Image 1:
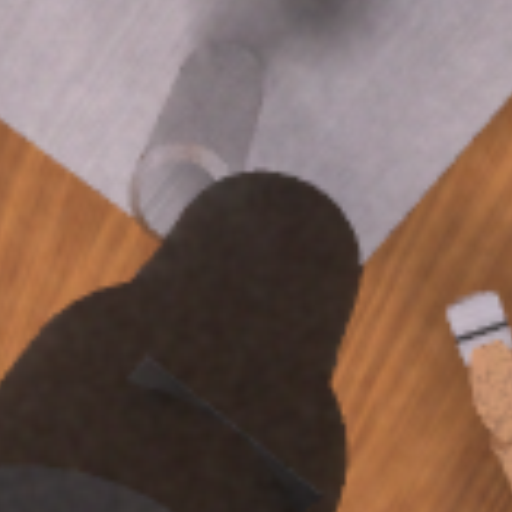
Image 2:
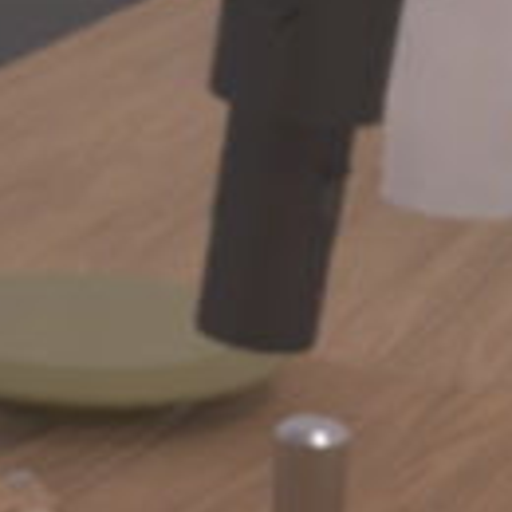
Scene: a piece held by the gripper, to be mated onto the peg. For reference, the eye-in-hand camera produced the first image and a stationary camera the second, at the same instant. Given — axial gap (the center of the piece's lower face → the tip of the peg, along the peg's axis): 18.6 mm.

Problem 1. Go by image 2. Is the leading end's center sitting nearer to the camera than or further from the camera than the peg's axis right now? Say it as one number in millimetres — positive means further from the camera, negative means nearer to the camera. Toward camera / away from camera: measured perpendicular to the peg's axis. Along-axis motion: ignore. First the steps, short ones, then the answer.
Image 2: leading end at [255, 334], peg at [313, 424]
Image 1: leading end at [263, 267], peg at [180, 201]
Let g be the gap along the axis, d the offset away from image 2's camera, and s the offset to the right in image 2
s ≈ -13.5 mm
In image 2 it looks 18.4 mm out along the axis: 0.95 g + 0.31 d = 18.4
In image 1 it looks 4.3 mm out along the axis: 0.35 g + 0.87 d + 0.34 s = 4.3
Solving: g = 18.5 mm, d = 2.8 mm
Answer: 2.8

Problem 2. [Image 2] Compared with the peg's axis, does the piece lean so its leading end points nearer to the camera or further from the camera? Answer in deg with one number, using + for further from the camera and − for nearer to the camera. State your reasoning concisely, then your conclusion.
If it were straight, the piece would be seen about 73° from end-on
It's seen about 73° from end-on
Its rear end leans 73 - 73 = 0°
Answer: 0

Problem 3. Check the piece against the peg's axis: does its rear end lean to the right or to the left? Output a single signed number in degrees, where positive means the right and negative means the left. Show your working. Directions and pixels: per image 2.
Leading end at [255, 334]
50 mm back along its center line: [294, 106]
If it were straight, that would be at [267, 102]
The difference has a component of 27.6 px to the right
At about 4.85 px/mm, that's 27.6 / 4.85 = 5.7 mm
Its rear end leans asin(5.7 / 50) = 7° that way, so its leading end points to the left
Answer: 7
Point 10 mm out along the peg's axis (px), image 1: [171, 225]
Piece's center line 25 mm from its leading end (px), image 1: [224, 344]
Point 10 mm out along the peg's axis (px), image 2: [315, 380]
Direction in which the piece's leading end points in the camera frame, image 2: [-0.20, 0.92, 0.35]
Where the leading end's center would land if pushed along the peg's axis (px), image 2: [250, 417]
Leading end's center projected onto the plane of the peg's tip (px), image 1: [273, 217]
